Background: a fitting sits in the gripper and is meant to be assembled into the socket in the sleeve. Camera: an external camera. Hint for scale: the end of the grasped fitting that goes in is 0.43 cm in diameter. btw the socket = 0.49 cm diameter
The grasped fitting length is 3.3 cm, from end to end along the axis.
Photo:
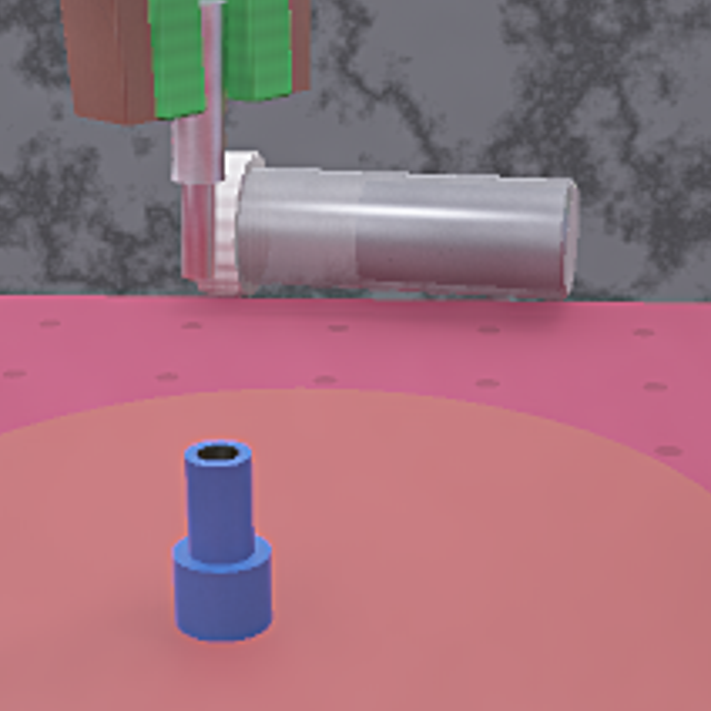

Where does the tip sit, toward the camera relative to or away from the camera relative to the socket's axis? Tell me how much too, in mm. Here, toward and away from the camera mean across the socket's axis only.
away, 10.9 mm

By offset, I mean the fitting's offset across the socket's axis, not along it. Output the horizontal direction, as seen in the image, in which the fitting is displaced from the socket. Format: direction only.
left

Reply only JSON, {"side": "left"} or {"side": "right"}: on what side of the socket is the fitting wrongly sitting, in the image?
{"side": "left"}

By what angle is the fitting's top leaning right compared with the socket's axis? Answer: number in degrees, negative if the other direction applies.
2

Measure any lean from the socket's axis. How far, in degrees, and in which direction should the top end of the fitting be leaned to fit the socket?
2° to the left
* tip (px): (198, 275)
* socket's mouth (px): (218, 453)
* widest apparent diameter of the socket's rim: 41 px
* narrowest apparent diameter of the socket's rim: 16 px
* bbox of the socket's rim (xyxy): [197, 445, 238, 461]
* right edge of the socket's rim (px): (238, 452)
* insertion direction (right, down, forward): [0.04, 0.93, 0.37]
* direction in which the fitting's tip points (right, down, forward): [0.00, 0.94, 0.35]
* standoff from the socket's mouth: 19.0 mm
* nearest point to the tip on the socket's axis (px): (213, 302)
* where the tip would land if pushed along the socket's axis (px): (203, 419)
